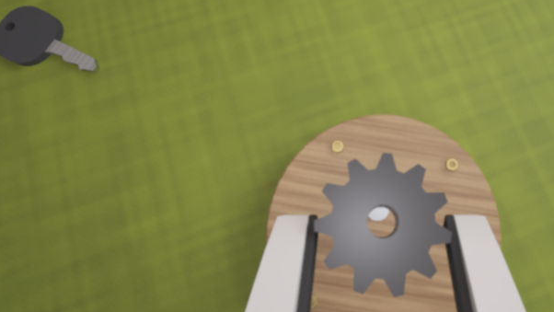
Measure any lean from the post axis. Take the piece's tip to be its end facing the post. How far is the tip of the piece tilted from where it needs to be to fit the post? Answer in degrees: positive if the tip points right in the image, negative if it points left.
+2°

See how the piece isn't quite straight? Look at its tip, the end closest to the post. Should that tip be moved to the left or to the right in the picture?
Left

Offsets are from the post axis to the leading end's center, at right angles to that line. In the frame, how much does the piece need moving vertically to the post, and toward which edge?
3 mm, toward the top edge

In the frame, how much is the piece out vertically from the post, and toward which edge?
3 mm, toward the bottom edge

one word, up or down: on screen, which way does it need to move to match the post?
up

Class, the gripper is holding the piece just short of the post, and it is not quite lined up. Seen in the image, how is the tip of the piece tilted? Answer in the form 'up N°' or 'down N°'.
down 2°

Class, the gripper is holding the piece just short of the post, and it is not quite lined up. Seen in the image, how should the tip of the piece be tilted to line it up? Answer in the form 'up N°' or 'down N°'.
up 2°

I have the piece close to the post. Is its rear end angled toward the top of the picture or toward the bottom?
Top
